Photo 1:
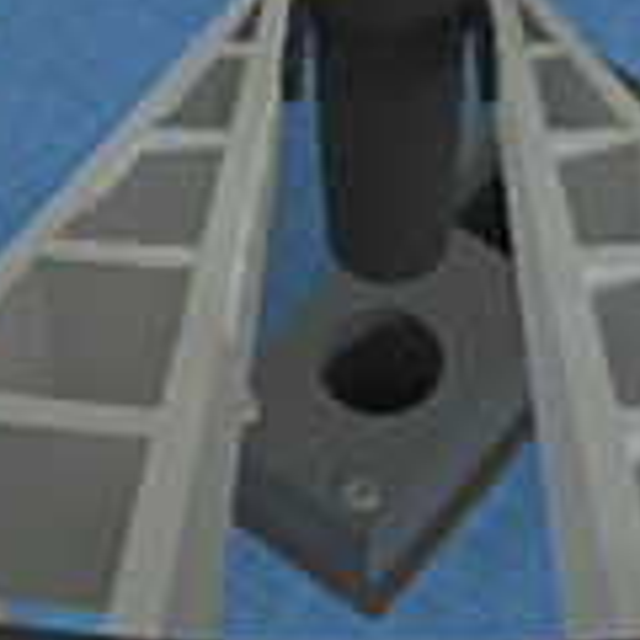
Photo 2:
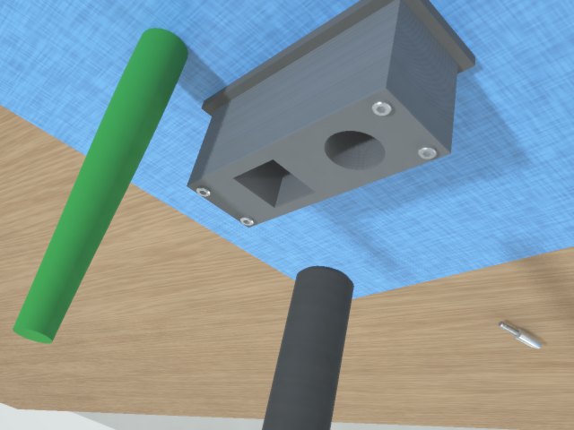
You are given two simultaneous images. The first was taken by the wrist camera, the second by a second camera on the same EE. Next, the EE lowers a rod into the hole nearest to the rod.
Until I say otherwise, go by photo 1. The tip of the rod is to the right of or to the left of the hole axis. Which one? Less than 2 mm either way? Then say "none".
none
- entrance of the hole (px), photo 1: (380, 360)
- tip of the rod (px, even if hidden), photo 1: (388, 235)
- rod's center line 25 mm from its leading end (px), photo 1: (389, 153)
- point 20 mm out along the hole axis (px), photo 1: (380, 317)
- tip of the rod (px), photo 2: (325, 277)
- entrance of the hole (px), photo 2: (354, 151)
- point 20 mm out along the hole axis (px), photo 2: (345, 197)
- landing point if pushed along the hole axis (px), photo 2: (350, 151)
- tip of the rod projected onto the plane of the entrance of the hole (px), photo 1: (388, 356)
